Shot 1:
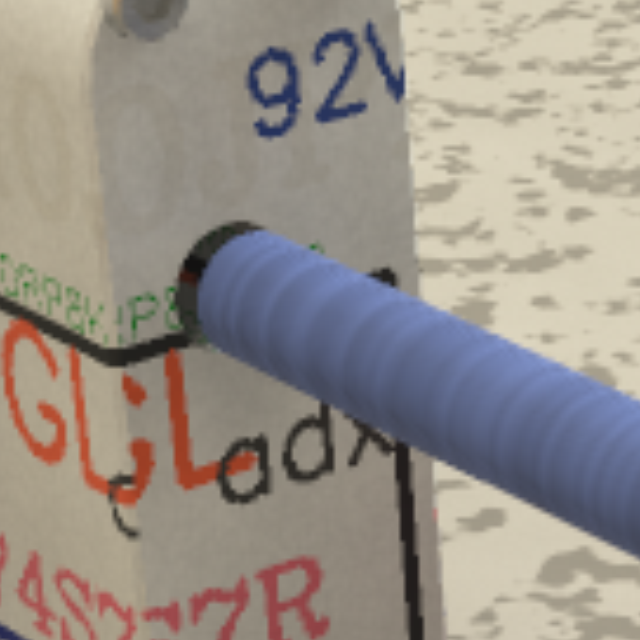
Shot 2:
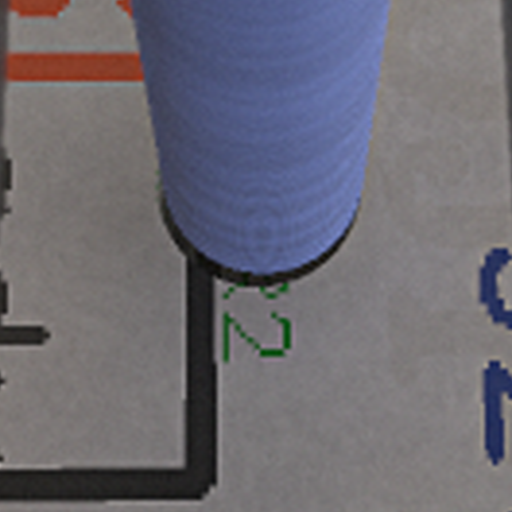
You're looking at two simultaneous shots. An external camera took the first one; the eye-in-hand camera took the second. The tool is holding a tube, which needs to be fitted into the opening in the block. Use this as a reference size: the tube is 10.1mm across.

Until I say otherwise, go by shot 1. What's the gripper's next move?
It's lined up and straight, so slide it straight in.
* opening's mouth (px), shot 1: (232, 287)
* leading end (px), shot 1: (252, 294)
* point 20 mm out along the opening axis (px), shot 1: (383, 359)
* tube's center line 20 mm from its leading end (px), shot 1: (405, 367)
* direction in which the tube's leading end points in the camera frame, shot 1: [-0.67, -0.35, 0.65]
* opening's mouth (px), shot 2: (258, 181)
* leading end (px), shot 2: (262, 170)
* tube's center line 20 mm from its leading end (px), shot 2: (261, 76)
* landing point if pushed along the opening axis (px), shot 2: (262, 181)
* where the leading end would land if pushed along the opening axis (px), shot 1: (232, 285)

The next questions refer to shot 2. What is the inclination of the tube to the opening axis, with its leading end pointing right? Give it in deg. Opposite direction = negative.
0
